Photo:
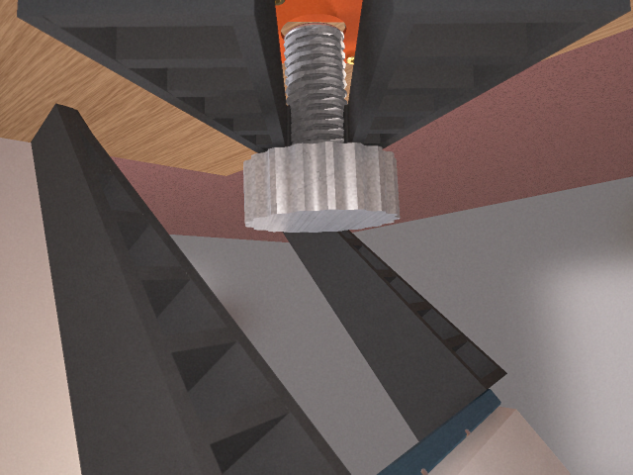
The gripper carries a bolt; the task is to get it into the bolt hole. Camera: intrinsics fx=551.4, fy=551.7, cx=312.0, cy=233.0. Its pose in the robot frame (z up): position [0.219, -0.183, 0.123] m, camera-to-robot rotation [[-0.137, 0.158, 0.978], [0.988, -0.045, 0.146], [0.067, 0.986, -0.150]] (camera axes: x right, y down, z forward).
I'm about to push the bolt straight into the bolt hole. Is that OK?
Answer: Yes. It's lined up and straight, so push it straight in.

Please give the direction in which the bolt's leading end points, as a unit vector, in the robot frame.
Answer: [-0.03, 0.02, -1.00]

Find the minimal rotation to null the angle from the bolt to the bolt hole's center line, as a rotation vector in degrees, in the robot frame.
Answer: [-1, -2, 0]

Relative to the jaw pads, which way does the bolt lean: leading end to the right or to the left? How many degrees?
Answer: Left, 1.8°

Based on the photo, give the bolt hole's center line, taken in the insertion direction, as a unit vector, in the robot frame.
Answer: [0.00, 0.00, -1.00]
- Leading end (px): [313, 36]
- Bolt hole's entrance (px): [313, 31]
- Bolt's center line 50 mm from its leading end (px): [320, 187]
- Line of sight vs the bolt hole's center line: 61.3°
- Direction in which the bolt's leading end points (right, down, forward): [-0.04, -0.99, 0.13]
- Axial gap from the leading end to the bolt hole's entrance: 1.5 mm
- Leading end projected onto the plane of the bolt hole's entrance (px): [313, 32]
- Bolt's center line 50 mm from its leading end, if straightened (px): [324, 186]
